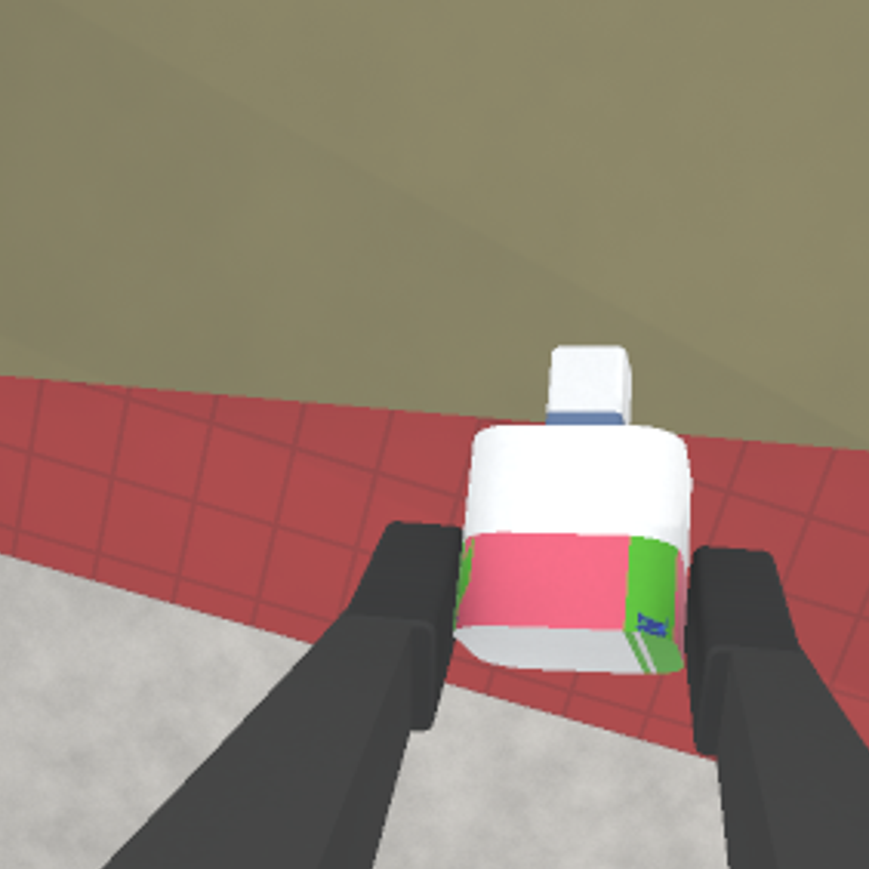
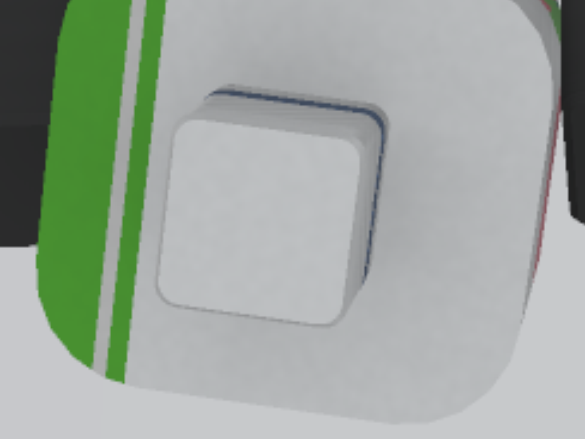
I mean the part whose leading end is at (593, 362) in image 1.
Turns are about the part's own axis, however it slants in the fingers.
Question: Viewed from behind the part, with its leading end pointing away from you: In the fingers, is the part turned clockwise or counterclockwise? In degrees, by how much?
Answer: 10° counterclockwise
